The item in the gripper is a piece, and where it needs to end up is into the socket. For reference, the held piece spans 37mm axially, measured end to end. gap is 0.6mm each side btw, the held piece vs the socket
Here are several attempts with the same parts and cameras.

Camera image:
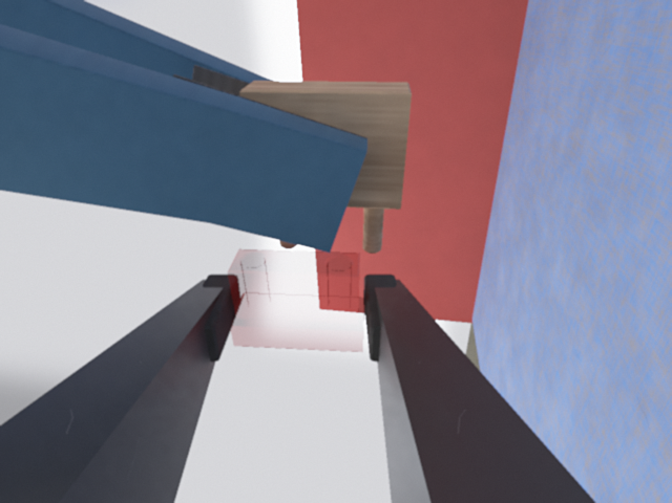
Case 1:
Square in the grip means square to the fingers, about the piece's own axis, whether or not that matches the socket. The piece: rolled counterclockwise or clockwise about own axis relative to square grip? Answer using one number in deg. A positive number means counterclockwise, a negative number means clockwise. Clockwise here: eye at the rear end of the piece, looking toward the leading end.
-2
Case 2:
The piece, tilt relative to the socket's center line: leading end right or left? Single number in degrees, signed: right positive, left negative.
0
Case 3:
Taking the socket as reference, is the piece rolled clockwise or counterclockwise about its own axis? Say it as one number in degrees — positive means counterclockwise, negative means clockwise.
-2
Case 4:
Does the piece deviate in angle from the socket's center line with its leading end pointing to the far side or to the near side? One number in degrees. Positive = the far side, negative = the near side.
0
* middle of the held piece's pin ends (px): (330, 247)
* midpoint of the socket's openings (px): (295, 261)

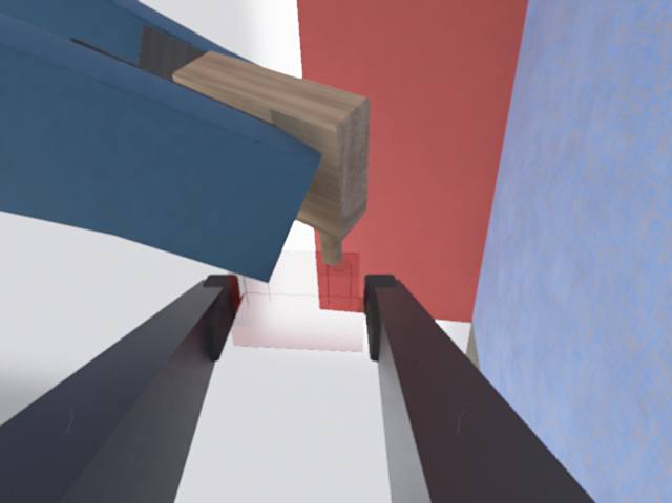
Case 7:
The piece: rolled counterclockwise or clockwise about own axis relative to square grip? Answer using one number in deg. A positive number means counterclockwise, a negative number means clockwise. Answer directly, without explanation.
-29
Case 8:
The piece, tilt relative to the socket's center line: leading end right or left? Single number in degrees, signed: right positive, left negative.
+4
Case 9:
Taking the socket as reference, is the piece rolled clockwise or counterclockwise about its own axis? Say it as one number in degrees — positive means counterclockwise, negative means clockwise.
-29
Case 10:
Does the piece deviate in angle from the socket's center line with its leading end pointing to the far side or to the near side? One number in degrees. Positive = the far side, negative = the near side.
+17
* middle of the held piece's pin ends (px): (294, 240)
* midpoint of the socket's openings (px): (295, 261)

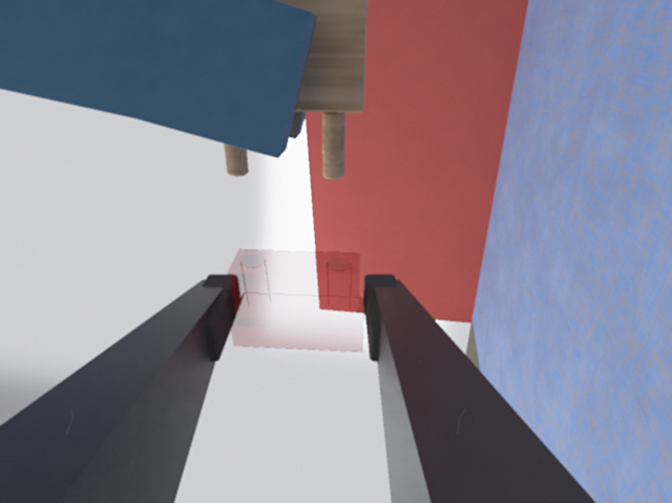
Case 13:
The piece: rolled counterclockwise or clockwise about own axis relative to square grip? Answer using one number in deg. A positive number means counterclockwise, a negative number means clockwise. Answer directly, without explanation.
0
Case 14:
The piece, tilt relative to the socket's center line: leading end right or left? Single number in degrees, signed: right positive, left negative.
-2
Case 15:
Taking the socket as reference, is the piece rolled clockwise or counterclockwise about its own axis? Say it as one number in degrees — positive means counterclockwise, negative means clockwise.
-1
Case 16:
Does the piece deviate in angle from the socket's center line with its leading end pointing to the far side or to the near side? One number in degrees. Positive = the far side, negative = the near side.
-8
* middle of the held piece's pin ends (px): (285, 176)
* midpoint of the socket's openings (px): (295, 261)

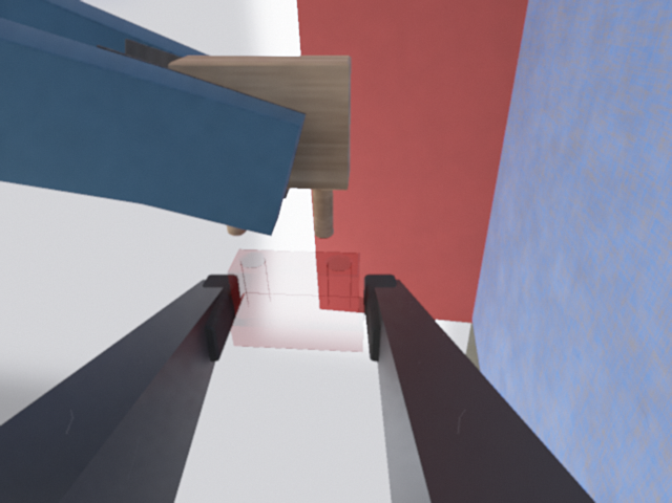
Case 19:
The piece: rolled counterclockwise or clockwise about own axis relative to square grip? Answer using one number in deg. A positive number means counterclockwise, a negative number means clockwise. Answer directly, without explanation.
0
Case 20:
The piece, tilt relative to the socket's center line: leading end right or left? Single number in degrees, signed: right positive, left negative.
0
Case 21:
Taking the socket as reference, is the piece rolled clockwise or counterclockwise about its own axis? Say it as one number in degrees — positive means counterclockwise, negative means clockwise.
0
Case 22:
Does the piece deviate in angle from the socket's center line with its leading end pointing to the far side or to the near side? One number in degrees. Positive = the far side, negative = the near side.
0
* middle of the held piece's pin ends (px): (280, 234)
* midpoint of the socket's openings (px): (295, 261)

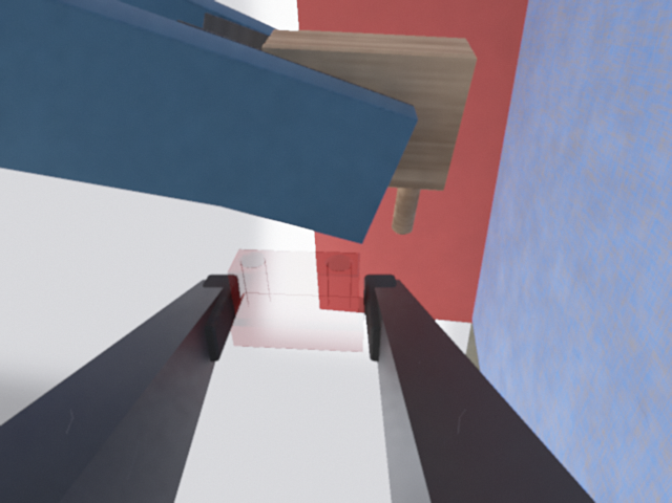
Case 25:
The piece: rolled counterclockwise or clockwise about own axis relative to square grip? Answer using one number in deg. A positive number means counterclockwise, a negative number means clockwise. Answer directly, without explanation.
0
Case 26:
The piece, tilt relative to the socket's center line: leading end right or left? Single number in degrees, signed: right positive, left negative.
-2
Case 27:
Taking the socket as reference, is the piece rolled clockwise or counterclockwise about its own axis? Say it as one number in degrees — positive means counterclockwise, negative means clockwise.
0
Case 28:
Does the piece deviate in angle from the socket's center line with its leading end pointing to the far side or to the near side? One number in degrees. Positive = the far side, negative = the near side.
+9
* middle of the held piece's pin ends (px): (355, 226)
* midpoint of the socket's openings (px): (295, 261)

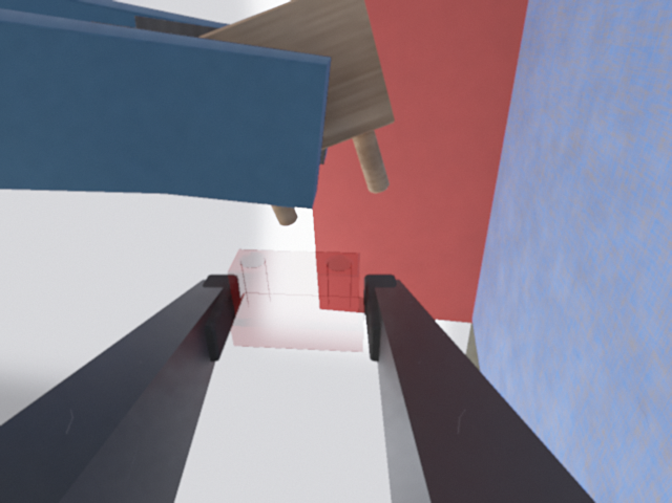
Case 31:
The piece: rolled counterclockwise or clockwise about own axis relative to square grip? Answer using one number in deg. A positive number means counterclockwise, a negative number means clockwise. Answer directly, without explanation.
+13
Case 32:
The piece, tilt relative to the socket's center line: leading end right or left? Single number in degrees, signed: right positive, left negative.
+18
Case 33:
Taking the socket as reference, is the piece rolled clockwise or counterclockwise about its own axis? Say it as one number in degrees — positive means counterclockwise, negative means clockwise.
+13
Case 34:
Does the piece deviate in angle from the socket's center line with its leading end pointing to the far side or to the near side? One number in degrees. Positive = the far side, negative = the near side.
-3
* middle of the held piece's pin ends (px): (334, 206)
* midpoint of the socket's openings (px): (295, 261)

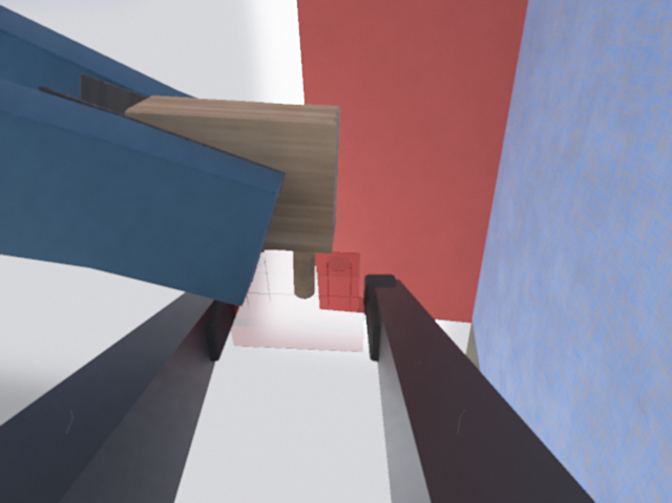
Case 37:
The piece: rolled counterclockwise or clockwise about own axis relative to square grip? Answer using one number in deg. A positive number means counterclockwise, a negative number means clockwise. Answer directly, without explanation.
0
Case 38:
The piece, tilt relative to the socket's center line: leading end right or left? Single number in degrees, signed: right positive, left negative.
-2
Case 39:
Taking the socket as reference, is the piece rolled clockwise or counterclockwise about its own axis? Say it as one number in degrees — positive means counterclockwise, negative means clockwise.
0
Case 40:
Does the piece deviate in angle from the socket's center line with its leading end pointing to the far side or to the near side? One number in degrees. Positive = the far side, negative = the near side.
+1
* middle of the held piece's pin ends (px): (255, 290)
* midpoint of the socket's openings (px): (295, 261)

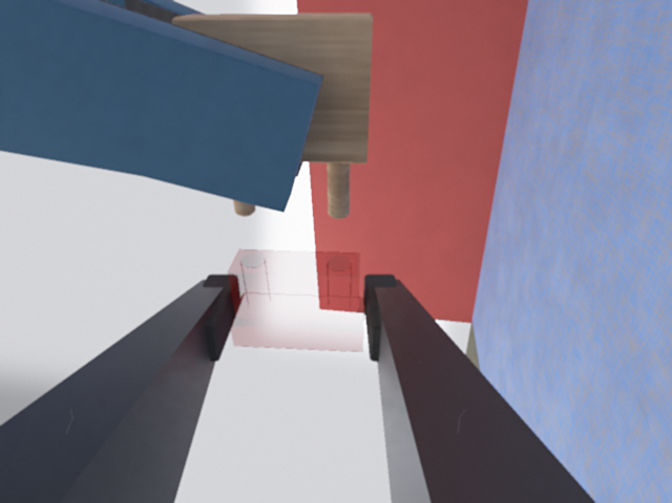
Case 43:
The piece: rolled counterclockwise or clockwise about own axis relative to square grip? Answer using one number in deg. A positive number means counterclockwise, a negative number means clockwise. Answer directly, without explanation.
0
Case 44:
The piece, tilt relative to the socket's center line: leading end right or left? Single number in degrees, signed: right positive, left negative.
0
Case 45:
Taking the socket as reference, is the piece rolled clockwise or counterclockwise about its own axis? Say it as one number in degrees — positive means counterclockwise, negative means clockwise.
0
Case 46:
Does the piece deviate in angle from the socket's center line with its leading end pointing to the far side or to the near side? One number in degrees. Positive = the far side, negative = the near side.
0
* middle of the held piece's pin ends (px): (291, 214)
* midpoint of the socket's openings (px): (295, 261)
